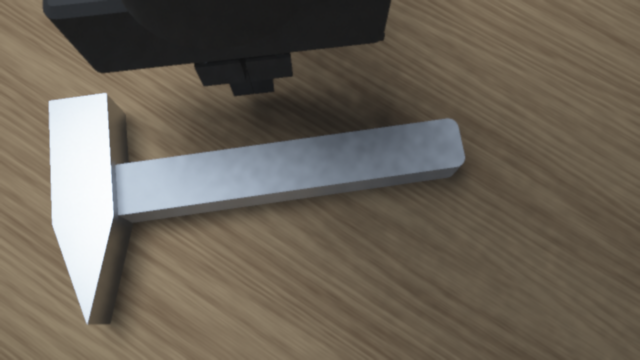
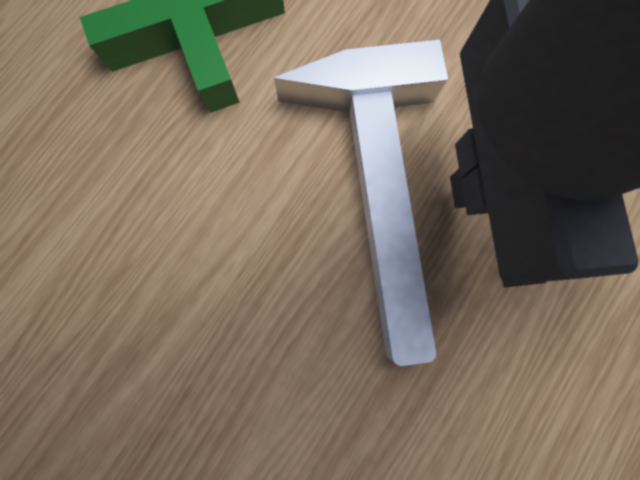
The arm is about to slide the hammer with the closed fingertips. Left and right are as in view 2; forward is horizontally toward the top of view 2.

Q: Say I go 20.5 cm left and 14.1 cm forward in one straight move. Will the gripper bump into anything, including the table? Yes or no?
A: Yes
